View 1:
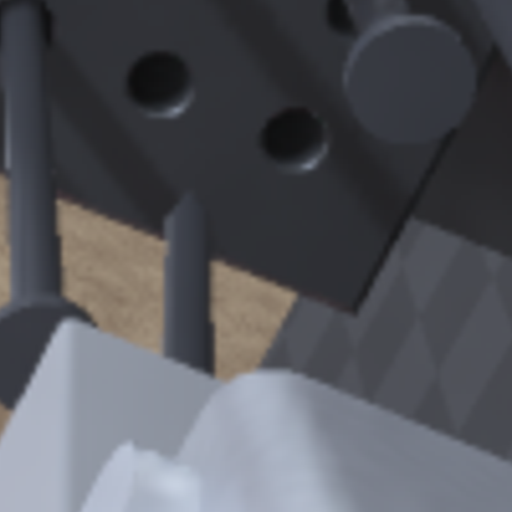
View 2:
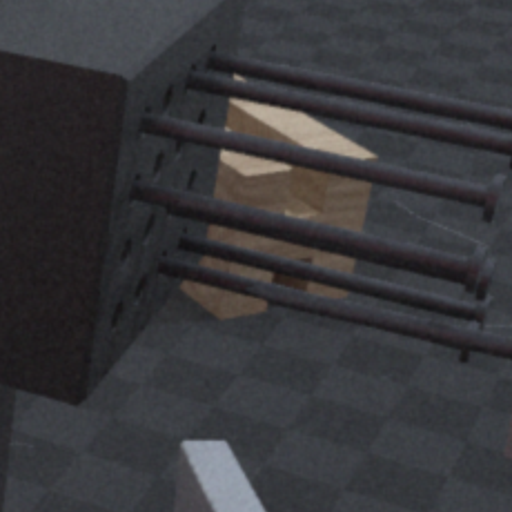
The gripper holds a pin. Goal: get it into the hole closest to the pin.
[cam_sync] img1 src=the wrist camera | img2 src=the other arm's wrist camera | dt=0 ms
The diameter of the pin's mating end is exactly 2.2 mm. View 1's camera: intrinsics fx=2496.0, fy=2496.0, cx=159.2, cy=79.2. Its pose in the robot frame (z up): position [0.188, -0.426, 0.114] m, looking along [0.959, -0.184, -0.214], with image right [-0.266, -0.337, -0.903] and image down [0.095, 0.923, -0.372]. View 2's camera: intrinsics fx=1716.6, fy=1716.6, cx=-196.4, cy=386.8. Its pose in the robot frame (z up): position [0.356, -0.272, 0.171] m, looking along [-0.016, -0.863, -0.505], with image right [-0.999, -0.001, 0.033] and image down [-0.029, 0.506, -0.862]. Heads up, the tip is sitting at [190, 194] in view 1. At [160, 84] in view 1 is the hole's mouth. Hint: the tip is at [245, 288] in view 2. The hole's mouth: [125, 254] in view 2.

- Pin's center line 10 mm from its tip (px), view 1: [188, 293]
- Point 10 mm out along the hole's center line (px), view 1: [174, 157]
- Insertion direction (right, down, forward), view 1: [-0.07, -0.36, 0.93]
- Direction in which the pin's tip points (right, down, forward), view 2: [-0.84, -0.25, 0.49]
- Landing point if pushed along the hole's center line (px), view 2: [125, 258]
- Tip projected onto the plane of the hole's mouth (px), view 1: [168, 87]
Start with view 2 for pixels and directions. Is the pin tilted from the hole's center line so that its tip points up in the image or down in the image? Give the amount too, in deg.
Down, 1°
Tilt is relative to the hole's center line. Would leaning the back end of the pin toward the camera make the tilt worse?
Yes
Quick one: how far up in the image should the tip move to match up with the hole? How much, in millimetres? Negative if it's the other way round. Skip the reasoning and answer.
0.4
